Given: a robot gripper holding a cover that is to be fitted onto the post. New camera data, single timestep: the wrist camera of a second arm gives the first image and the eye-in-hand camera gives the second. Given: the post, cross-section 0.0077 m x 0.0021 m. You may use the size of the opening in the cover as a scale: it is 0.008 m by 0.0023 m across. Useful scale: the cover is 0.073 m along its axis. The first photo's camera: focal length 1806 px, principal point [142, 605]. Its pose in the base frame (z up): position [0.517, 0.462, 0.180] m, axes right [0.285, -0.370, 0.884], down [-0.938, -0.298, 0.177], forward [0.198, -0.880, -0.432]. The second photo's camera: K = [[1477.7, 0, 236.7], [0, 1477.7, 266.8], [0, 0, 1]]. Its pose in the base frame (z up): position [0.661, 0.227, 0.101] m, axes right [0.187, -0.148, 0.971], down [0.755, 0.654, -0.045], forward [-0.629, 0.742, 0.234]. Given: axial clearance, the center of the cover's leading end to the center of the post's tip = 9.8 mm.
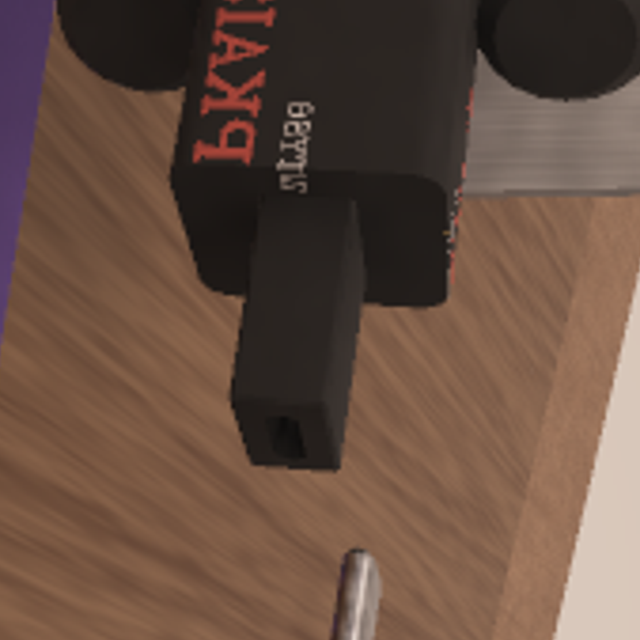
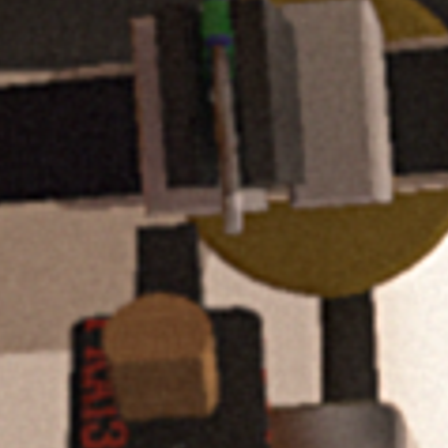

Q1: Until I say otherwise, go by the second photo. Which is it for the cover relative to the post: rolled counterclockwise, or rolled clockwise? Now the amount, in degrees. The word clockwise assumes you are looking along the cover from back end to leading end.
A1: Counterclockwise, 1°
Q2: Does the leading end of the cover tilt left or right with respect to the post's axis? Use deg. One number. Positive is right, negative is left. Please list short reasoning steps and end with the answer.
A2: Leading end at [170, 260]
20 mm back along its center line: [173, 405]
If it were straight, that would be at [177, 407]
The difference has a component of 4.0 px left
At about 9.81 px/mm, that's 4.0 / 9.81 = 0.4 mm
Its back end leans asin(0.4 / 20) = 1° that way, so its leading end points right
Answer: 1
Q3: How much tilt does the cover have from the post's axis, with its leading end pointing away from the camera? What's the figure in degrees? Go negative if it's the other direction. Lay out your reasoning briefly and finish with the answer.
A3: If it were straight, the cover would be seen about 49° from end-on
It's seen about 48° from end-on
Its back end leans 49 - 48 = 1° toward the camera, so its leading end points away from the camera
Answer: 1
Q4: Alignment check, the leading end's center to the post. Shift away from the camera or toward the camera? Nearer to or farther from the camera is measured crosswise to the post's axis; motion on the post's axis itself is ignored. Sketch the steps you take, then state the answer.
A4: The second photo: leading end at [170, 260], post at [232, 215]
The first photo: leading end at [285, 438], post at [363, 563]
Let g be the gap along the axis, d the offset away from the second photo's camera, and s the offset to the right in the second photo
s ≈ -7.3 mm
In the second photo it looks 4.4 mm out along the axis: 0.73 g + 0.68 d + 0.02 s = 4.4
In the first photo it looks 8.0 mm out along the axis: 0.96 g + 0.29 d + 0.04 s = 8.0
Solving: g = 9.8 mm, d = -3.8 mm
Answer: Away
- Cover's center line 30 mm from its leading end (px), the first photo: [339, 70]
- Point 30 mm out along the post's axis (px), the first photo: [423, 161]
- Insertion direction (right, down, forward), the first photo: [-0.17, 0.95, -0.25]
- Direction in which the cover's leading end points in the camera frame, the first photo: [-0.16, 0.95, -0.27]
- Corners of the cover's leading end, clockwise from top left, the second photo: [134, 224], [197, 219], [205, 294], [145, 299]
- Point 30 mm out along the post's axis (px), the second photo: [249, 425]
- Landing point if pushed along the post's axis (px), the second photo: [167, 196]
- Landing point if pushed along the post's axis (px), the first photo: [264, 569]
